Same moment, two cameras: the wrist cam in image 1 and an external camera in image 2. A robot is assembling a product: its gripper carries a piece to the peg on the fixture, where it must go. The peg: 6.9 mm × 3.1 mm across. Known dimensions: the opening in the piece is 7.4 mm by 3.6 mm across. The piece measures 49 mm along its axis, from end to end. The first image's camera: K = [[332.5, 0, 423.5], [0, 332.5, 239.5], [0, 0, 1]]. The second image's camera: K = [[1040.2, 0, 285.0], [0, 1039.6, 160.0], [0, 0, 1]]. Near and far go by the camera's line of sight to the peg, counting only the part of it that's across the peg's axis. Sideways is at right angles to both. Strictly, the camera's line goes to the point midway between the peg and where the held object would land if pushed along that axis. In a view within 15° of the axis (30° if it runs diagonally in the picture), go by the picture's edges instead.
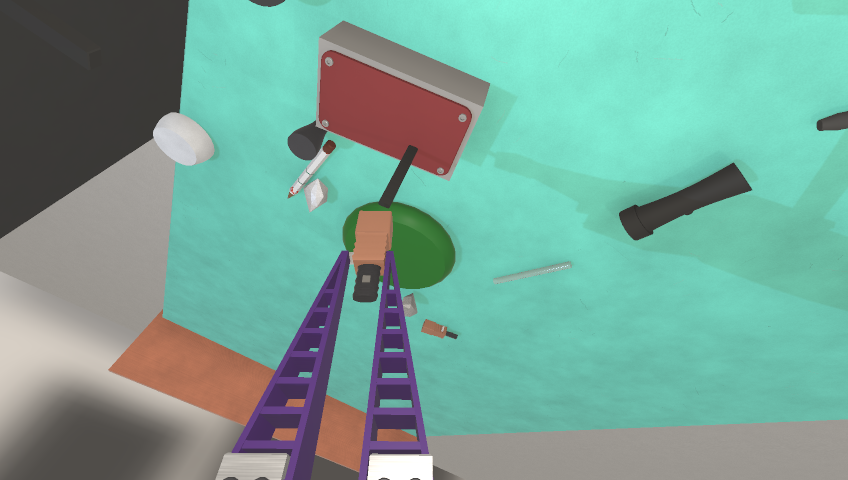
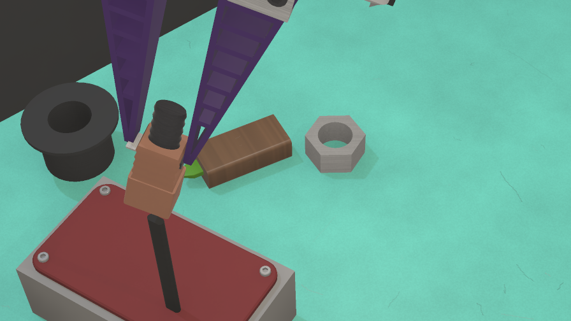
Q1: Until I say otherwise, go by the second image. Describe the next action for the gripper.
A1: Tilt the piece's tail end 13° left and 6° farther from the camera, pivoting on its leading end. Twist it 16° clockwise, as seen from its tail end. Then slide it straight on.
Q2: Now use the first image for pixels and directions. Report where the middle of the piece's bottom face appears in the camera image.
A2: (376,219)
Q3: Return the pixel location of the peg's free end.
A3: (384,204)
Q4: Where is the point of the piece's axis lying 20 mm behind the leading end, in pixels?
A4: (372,248)
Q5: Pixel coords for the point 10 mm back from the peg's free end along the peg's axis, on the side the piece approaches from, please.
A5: (377,217)
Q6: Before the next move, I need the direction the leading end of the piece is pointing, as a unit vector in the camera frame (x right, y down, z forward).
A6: [0.00, -0.72, 0.69]
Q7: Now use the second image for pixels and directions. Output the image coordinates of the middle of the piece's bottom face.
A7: (151,198)
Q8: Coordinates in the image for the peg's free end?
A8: (155,219)
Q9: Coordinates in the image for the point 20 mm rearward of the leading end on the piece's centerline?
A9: (159,163)
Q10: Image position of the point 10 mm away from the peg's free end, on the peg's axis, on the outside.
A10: (152,201)
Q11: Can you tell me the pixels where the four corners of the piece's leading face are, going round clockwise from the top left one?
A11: (136,176), (180,192), (168,220), (122,203)
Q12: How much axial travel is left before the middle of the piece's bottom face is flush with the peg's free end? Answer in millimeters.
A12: 12.1 mm
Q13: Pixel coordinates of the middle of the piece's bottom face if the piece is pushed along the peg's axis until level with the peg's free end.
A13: (156,219)
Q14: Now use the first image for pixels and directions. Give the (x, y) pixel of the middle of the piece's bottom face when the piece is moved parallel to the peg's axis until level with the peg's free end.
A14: (384,204)
